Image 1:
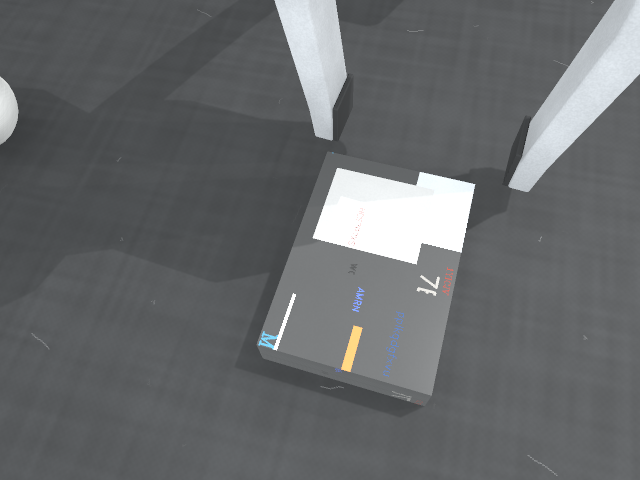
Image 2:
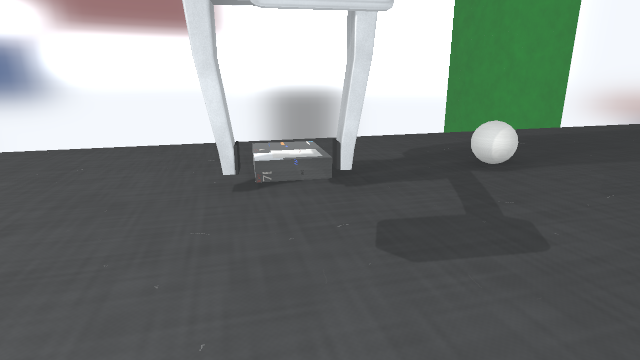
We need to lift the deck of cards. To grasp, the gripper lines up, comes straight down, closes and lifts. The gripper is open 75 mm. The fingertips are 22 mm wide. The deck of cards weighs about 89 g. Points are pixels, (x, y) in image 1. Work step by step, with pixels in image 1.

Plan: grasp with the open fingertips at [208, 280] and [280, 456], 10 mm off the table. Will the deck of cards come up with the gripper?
Way in: clear.
The fingers overlap it by 8 mm from their tips.
They only catch its edge, so the first finger pushes it aside.
Answer: No.
